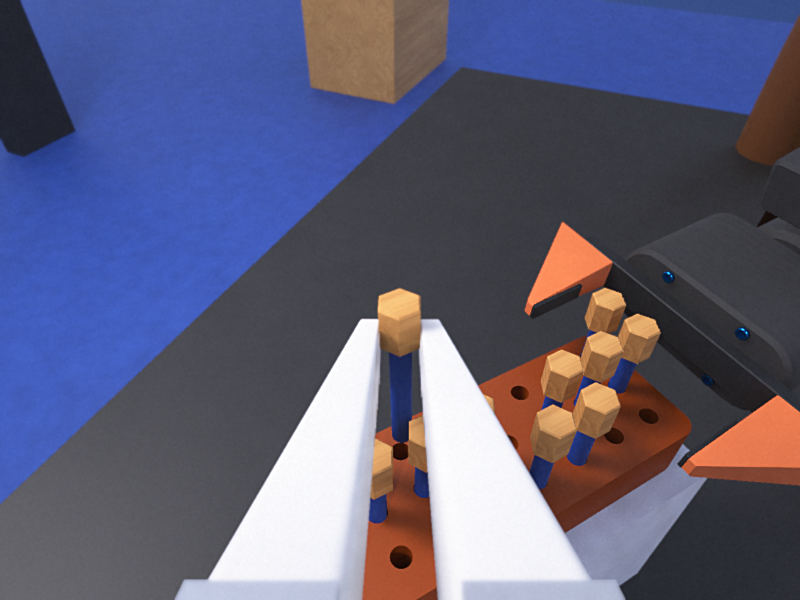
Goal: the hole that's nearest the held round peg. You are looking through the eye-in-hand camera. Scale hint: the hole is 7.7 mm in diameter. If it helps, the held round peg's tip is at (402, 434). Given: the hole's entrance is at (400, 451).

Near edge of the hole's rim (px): (400, 460)
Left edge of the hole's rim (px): (390, 451)
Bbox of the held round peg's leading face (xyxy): [392, 426, 412, 443]
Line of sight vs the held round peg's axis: 35°
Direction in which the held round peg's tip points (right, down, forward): [0.01, 0.75, 0.66]
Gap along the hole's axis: 21.1 mm
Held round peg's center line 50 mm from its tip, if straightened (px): (402, 336)
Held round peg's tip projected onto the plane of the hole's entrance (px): (401, 466)
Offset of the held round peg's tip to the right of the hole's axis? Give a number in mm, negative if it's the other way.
0.5
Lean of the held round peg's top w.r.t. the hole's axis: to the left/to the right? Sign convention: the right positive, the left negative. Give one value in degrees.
-1
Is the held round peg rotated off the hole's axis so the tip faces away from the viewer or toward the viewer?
Toward
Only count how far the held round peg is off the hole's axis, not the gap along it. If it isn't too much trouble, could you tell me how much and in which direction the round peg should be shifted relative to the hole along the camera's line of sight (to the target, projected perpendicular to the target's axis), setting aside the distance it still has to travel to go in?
6.5 mm away from the camera
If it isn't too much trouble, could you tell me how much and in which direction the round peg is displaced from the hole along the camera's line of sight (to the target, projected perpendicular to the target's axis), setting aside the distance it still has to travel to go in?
6.5 mm toward the camera
